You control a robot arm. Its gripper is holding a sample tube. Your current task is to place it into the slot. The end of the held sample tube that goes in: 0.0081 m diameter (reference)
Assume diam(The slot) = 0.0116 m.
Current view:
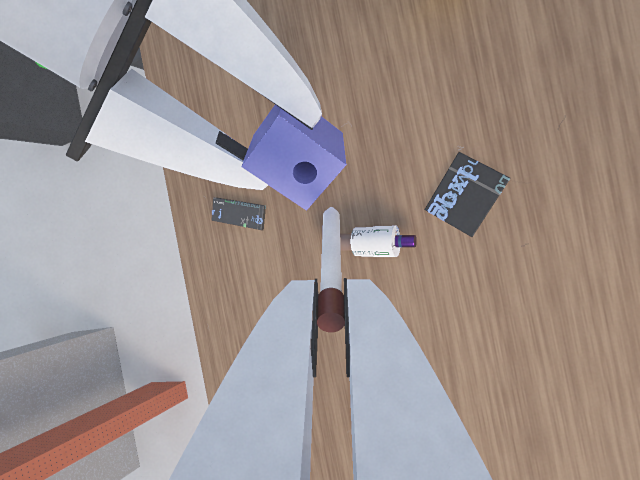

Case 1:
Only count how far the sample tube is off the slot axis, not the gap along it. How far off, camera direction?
19.1 mm too far from the camera.
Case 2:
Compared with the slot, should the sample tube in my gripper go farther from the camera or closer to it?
It should go closer to the camera.
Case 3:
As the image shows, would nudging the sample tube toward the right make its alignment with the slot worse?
Yes
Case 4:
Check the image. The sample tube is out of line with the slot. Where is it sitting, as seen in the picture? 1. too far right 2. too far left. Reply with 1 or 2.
1
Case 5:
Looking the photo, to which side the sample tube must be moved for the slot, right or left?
Left
